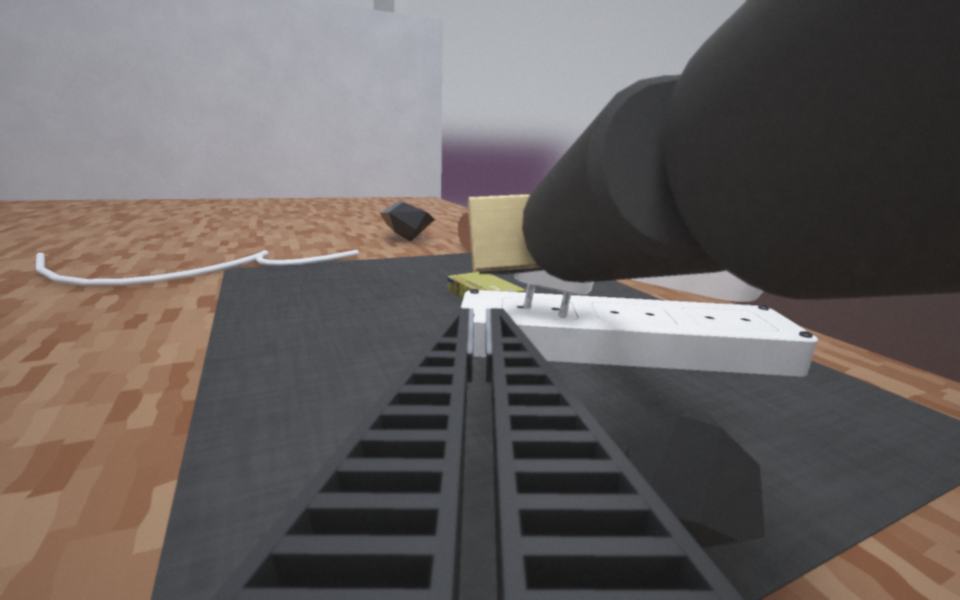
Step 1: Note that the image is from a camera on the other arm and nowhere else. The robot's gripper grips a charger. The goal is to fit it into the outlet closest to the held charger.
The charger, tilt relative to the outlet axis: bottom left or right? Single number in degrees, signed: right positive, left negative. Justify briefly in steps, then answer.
Bottom at [544, 312]
10 mm back along its center line: [548, 294]
If it were straight, that would be at [545, 294]
The difference has a component of 2.2 px right
At about 1.95 px/mm, that's 2.2 / 1.95 = 1.1 mm
Its top leans asin(1.1 / 10) = 6° that way, so its bottom points left
=> -6
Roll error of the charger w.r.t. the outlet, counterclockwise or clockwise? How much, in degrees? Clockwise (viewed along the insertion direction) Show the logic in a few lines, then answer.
Across its bottom, its midline runs from [523, 306] to [566, 317]
Matched to the outlet, that would run from [522, 308] to [566, 315]
So it's rolled about 14° clockwise
=> Clockwise, 14 deg
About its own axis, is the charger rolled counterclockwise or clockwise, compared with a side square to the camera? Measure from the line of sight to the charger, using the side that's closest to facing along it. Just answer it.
Clockwise
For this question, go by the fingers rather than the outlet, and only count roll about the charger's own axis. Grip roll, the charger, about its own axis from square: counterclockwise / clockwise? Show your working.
Across its bottom, its midline runs from [523, 306] to [566, 317]
Square in the fingers, that would run from [523, 310] to [565, 314]
So it's rolled about 26° clockwise
=> Clockwise
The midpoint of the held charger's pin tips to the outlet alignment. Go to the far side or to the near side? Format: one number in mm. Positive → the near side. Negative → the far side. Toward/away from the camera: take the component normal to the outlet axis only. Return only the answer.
-10.1
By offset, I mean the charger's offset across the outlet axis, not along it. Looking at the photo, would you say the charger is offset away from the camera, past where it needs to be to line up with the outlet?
No
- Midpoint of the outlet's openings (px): [538, 307]
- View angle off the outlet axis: 71 deg
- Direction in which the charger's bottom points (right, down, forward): [-0.15, 0.93, 0.35]
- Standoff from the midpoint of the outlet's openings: 1.4 mm
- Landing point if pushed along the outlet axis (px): [544, 314]
